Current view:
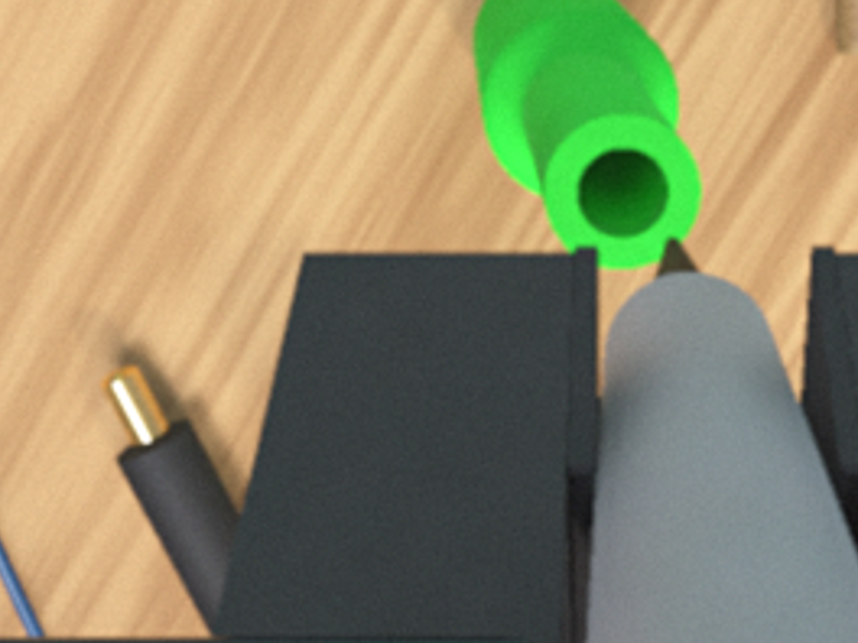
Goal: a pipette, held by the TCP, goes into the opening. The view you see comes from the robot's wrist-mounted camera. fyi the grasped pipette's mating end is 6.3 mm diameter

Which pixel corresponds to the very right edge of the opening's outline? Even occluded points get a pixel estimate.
[669, 192]
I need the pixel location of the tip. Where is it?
[672, 244]
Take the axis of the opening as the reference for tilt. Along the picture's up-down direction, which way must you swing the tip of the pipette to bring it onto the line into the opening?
Upward
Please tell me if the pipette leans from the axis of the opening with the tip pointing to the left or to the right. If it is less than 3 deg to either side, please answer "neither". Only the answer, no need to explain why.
right
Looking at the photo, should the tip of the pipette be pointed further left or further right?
It should be pointed further left.
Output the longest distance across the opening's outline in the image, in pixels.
93
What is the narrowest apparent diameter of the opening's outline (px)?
90
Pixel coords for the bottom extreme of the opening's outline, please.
[623, 238]
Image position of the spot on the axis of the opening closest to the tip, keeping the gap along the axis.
[634, 216]
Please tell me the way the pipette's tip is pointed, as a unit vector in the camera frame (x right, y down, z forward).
[0.00, -0.13, 0.99]
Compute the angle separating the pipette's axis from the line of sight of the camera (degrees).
9
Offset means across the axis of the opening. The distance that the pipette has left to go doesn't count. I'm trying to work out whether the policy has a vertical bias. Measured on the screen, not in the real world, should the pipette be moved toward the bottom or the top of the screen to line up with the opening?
Top
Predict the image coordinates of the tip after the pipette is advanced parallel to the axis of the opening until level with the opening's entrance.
[659, 219]
